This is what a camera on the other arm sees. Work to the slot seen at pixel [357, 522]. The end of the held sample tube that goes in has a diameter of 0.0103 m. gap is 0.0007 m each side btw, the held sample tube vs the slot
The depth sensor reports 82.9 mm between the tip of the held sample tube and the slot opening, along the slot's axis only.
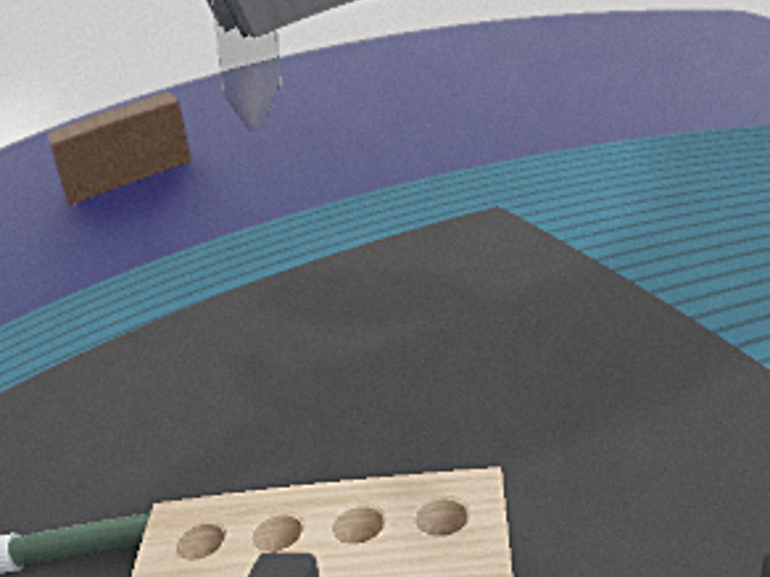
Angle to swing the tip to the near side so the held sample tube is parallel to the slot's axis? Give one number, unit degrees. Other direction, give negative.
17

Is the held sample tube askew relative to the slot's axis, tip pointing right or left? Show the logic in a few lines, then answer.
Tip at (255, 128)
10 mm back along its center line: (251, 83)
If it were straight, that would be at (247, 78)
The difference has a component of 3.4 px right
At about 5.72 px/mm, that's 3.4 / 5.72 = 0.6 mm
Its top leans asin(0.6 / 10) = 3° that way, so its tip points left
=> left

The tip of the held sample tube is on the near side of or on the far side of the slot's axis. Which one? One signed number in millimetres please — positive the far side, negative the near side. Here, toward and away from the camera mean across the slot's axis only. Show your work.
Tip at (255, 128), slot at (357, 522)
Gap along the axis ≈ 82.9 mm
Pushed straight in, it lands at (326, 466)
Its miss has a component of 62.2 px to the far side
Scale that way ≈ 2.8 px/mm
Offset = 62.2 / 2.8 = 22.2 mm
=> 22.2

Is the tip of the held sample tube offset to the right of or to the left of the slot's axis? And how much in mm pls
4.0 mm left

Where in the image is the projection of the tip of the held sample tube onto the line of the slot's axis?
(284, 154)
